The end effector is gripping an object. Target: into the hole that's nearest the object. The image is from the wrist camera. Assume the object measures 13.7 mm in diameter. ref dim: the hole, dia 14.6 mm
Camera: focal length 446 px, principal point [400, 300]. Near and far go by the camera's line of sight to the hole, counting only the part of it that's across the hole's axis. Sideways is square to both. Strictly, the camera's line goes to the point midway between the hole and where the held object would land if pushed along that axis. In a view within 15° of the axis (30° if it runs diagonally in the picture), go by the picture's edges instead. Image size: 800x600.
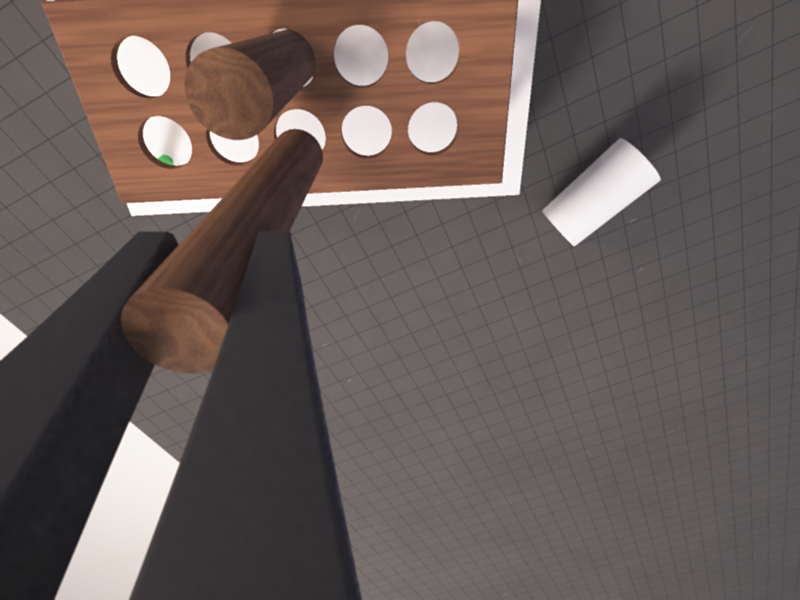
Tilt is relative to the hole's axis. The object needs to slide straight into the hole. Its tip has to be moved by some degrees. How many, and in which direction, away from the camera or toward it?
2 degrees, away from the camera.
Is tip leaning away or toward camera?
toward
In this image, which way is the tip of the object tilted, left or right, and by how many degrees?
Right, 2 degrees
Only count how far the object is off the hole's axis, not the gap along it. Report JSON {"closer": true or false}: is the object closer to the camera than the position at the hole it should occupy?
{"closer": false}
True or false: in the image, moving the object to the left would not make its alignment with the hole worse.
True
